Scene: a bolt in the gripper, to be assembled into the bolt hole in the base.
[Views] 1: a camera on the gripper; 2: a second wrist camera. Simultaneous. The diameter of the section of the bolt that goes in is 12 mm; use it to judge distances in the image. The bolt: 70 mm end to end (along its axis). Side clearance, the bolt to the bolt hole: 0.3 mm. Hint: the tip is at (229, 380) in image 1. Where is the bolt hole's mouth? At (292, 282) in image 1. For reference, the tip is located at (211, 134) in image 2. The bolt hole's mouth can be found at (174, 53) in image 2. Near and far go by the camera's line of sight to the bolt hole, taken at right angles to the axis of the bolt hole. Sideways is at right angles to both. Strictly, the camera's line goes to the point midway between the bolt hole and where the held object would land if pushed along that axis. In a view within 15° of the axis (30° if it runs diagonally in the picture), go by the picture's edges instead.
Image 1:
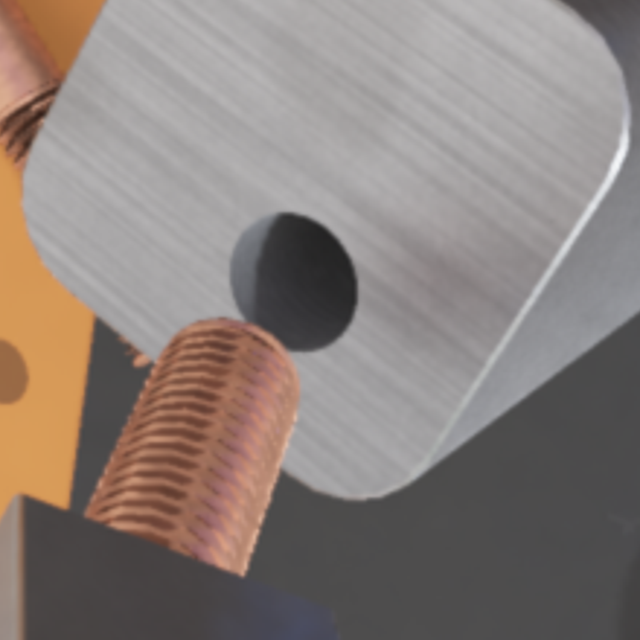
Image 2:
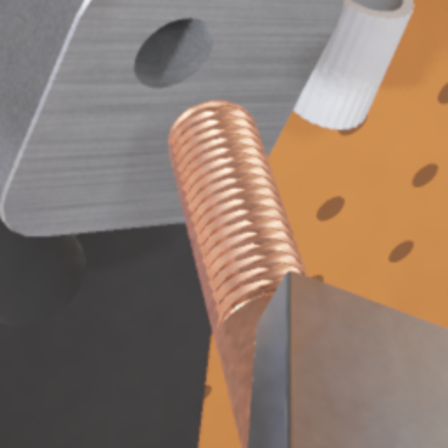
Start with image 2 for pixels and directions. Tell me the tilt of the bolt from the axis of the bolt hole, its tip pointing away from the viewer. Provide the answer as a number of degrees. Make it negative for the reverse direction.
16

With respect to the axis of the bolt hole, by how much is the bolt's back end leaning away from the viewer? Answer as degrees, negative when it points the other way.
-16

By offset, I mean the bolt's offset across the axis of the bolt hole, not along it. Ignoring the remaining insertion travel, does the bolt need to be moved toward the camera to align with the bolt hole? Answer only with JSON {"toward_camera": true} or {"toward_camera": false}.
{"toward_camera": false}
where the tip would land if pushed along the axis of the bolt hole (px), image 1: (330, 323)
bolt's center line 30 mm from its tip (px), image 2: (259, 299)
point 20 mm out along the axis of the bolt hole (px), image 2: (243, 146)

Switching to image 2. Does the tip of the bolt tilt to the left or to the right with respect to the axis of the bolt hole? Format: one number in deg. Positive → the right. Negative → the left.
12

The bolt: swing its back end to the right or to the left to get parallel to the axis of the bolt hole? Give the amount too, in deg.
right, 12°
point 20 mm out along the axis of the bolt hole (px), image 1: (178, 340)
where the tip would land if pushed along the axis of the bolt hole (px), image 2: (148, 48)
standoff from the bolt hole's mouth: 0.018 m

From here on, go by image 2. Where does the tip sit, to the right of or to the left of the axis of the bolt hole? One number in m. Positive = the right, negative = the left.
-0.002

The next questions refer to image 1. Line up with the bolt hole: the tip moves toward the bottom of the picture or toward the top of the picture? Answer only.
up

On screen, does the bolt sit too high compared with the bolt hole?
No

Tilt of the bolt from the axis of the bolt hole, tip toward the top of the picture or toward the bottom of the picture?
up

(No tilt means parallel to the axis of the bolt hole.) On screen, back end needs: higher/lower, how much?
Higher, 19°
